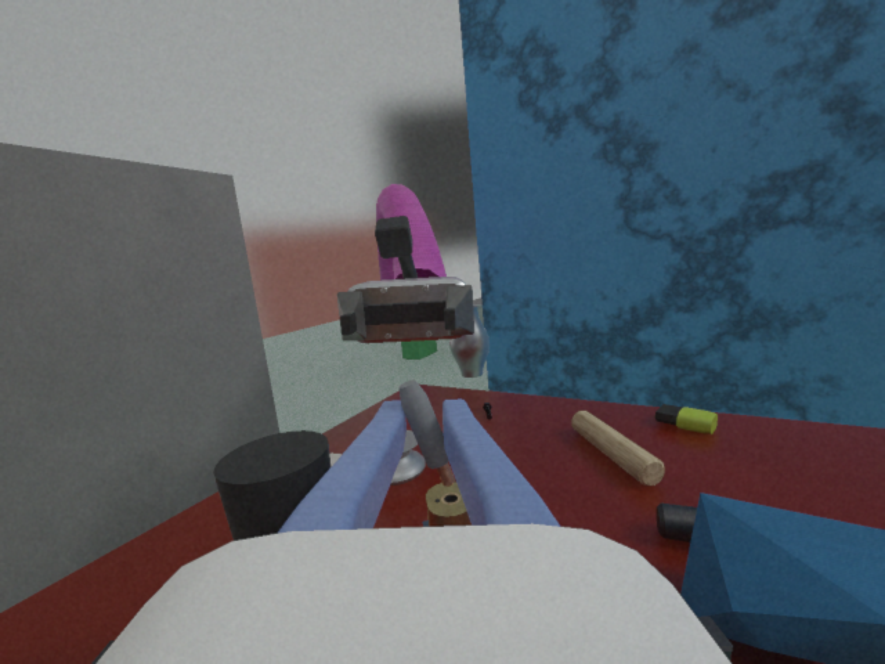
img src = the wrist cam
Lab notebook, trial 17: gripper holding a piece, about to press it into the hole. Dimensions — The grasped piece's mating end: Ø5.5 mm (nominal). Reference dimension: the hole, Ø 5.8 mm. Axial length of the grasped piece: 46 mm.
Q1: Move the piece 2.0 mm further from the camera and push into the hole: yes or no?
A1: No. Tilt the piece's tail end 16° to the right, pivoting on its lower end. Then make that move, and slide it straight in.
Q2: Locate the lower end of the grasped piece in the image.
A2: [449, 483]
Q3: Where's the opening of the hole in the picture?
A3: [450, 498]
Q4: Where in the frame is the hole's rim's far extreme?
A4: [450, 494]
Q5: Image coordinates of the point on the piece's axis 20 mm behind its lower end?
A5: [431, 440]
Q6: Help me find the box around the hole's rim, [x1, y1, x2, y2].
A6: [444, 494, 457, 502]
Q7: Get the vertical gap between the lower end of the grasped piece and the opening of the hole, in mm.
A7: 8.1
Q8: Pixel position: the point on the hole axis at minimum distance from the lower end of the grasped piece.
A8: [449, 480]
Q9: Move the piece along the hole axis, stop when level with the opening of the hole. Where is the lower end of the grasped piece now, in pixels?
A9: [451, 501]
